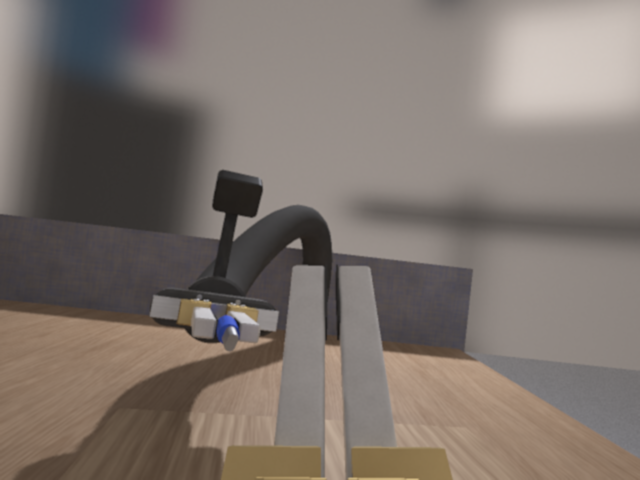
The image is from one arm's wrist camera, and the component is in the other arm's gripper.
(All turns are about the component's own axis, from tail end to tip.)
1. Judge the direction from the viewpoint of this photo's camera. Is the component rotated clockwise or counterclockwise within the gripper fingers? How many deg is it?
Clockwise, 15 deg
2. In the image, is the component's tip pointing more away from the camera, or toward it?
Toward
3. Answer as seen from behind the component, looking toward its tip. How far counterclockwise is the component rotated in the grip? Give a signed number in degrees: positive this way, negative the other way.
15
